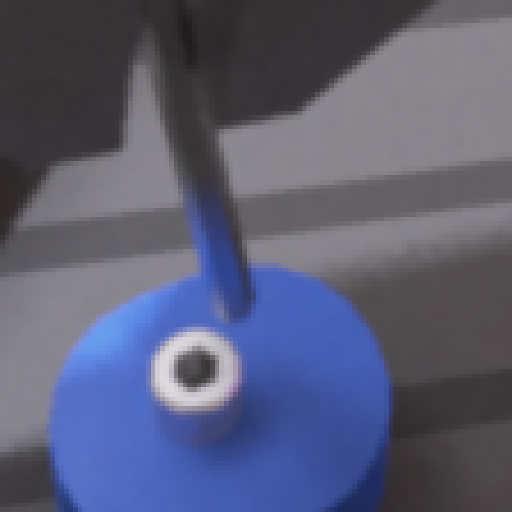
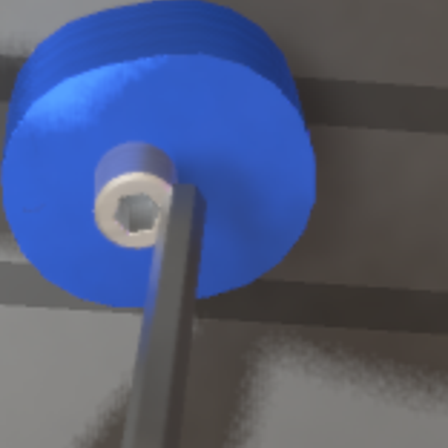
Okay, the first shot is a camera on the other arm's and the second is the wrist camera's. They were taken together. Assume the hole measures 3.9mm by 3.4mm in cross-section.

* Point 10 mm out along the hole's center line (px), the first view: x=194, y=294
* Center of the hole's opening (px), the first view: x=195, y=368
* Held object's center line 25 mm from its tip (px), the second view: x=153, y=425
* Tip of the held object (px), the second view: x=184, y=199
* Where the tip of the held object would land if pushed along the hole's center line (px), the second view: x=183, y=181
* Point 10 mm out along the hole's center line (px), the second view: x=140, y=288
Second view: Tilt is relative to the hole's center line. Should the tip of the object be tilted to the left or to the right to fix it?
The tip should be tilted to the left.
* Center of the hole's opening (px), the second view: x=137, y=213
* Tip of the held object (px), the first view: x=234, y=305
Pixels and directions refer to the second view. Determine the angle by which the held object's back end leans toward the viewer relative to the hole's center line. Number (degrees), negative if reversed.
-1
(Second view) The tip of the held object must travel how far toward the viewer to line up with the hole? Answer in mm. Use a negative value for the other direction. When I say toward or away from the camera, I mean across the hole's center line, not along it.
-2.6
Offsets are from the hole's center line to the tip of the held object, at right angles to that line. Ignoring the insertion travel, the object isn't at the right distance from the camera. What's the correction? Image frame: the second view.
Move it farther from the camera.
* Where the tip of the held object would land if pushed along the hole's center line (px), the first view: x=234, y=324
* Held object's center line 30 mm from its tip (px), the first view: x=178, y=80
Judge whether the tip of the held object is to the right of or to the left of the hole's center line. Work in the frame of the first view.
Right
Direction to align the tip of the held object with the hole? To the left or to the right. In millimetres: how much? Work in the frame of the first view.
Left, 3.1 mm
